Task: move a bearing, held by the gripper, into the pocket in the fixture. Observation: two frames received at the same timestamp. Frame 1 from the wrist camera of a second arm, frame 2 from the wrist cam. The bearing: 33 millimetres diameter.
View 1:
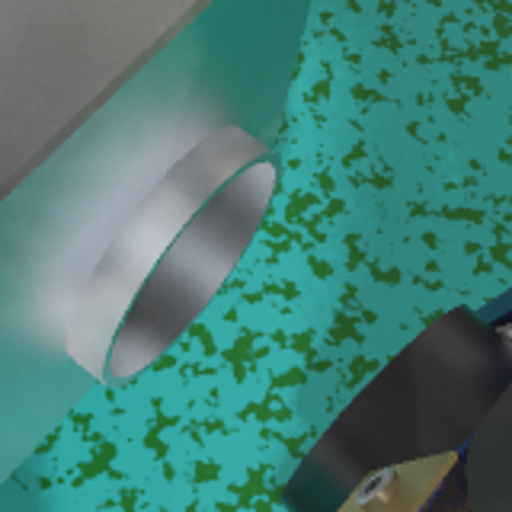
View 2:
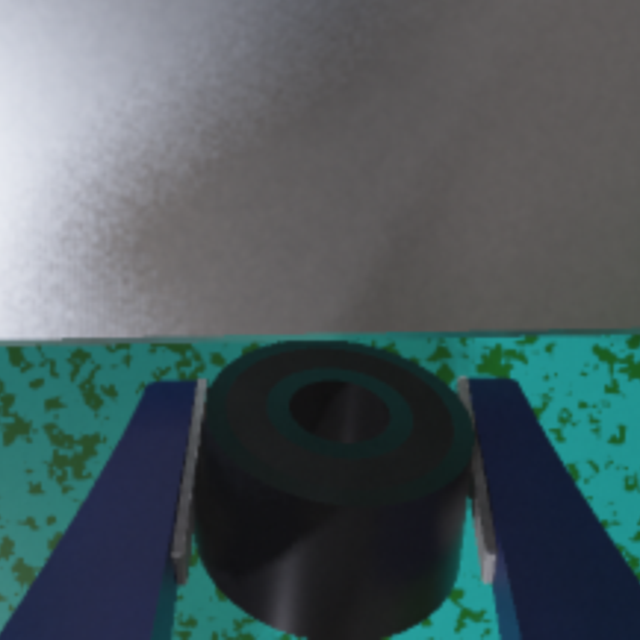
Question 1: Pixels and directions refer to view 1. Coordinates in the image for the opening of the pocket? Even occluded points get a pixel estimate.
[194, 271]
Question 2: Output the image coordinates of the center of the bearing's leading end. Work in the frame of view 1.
[374, 404]
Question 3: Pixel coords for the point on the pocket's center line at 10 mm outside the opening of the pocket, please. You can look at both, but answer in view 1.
[257, 318]
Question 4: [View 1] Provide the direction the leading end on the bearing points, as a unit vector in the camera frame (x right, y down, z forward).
[-0.66, -0.61, 0.44]
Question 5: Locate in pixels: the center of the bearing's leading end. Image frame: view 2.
[339, 409]
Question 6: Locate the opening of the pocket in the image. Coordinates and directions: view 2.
[331, 193]
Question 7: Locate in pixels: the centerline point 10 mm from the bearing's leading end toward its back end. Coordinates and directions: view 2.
[331, 487]
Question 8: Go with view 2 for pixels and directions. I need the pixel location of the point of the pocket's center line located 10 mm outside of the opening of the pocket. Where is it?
[332, 274]
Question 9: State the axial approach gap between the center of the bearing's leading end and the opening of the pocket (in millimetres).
27
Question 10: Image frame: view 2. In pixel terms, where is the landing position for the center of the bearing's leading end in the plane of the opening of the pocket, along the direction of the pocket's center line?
[337, 190]
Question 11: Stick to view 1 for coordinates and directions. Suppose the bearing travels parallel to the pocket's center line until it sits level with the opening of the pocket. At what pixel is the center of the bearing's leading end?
[197, 271]
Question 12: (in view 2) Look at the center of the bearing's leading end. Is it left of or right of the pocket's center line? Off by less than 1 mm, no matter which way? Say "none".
none
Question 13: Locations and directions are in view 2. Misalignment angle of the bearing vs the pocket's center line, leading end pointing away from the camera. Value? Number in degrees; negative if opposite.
-2
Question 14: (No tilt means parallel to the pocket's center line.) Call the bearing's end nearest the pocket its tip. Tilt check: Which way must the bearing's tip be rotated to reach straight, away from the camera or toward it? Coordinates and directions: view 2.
The tip must be rotated 2° away from the camera.
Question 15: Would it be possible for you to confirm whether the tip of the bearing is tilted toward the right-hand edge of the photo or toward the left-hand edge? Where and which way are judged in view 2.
It is tilted toward the right-hand edge.
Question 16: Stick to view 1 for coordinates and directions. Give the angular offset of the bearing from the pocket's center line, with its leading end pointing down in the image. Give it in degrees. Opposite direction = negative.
-7
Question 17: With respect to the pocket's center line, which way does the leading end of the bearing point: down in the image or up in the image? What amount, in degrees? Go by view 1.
7 degrees up
